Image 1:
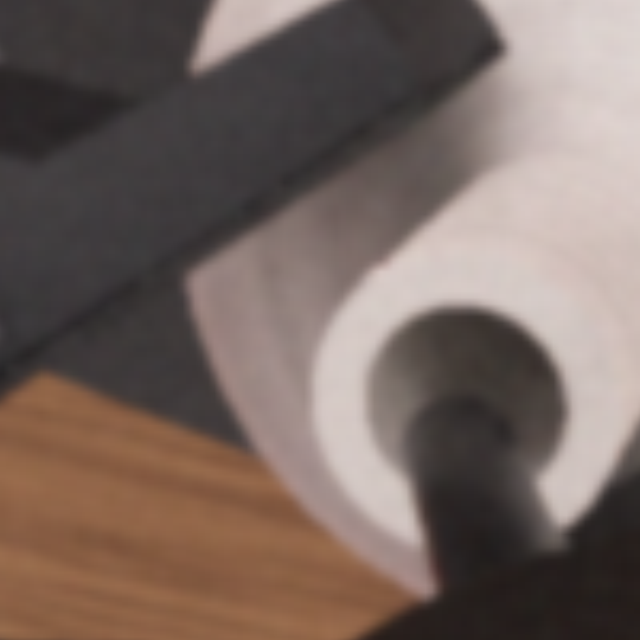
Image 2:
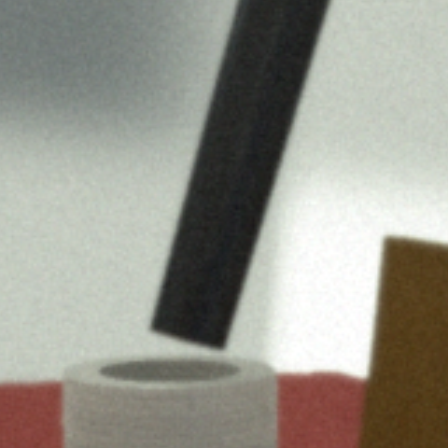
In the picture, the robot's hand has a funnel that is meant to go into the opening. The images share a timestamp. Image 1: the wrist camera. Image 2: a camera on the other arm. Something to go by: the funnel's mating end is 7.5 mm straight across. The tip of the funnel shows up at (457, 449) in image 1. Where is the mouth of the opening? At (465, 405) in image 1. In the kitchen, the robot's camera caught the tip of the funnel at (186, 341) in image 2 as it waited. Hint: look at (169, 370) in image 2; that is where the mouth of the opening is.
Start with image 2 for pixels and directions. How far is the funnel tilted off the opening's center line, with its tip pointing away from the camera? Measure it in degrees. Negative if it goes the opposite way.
-10.9

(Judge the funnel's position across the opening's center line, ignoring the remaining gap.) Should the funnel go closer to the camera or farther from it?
Farther

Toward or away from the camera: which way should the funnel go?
Away from the camera

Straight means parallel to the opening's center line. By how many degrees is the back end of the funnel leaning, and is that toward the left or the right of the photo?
16.3°, toward the right.

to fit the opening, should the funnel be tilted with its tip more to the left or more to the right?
right
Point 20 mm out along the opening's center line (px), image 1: (382, 510)
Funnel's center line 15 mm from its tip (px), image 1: (498, 560)
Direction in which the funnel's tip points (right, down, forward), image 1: [-0.30, -0.22, 0.93]
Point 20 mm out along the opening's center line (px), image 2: (167, 108)
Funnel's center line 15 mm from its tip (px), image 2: (240, 153)
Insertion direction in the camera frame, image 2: [0.00, 1.00, 0.08]
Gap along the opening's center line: 0.2 cm
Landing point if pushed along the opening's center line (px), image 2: (186, 372)
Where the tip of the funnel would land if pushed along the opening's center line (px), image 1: (466, 437)
